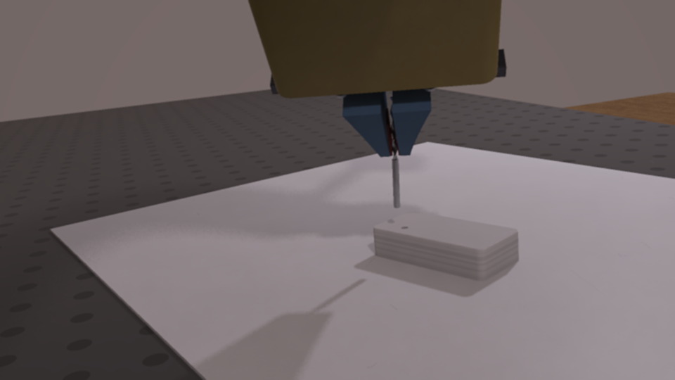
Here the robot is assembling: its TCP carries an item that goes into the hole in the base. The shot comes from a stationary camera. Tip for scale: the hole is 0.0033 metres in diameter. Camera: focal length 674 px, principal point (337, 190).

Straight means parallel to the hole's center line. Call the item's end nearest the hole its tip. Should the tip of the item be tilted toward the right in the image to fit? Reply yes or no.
yes

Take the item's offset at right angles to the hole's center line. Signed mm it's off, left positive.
2.8 mm
